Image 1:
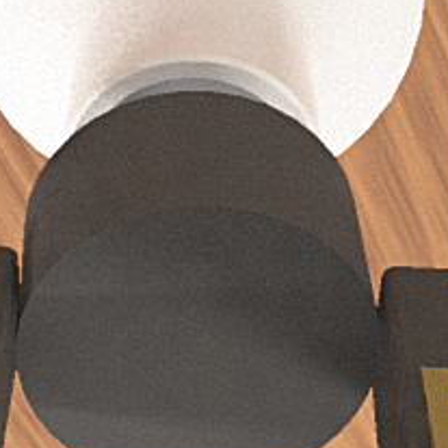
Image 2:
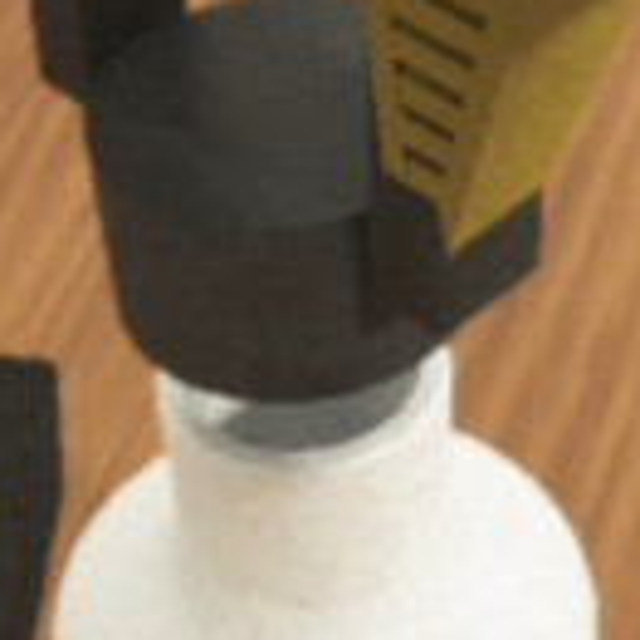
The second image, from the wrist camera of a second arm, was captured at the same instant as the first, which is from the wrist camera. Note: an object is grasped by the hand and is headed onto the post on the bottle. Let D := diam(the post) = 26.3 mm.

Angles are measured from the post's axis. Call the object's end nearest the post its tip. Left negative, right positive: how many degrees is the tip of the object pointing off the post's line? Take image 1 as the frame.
-2.1°

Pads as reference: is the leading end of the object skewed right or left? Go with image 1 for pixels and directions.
Left

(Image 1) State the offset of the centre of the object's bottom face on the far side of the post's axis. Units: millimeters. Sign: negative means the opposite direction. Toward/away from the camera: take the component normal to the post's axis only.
+0.3

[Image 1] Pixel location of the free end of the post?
(192, 171)

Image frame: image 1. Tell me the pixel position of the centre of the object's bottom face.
(190, 232)

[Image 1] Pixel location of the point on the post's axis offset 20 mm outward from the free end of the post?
(192, 293)

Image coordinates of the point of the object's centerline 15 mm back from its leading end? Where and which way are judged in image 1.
(196, 331)

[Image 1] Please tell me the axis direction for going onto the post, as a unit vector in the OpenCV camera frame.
[0.01, -0.62, 0.79]

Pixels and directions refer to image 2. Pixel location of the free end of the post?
(301, 364)

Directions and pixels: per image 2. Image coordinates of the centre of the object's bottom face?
(298, 278)

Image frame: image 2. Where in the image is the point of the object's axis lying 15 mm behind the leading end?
(281, 138)

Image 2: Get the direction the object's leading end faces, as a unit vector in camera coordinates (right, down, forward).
[0.08, 0.71, 0.70]

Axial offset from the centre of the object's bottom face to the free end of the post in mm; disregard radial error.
10.1 mm

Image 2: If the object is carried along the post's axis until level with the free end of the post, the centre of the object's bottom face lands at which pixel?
(305, 363)

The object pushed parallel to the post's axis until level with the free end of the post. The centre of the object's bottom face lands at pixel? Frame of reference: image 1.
(190, 173)
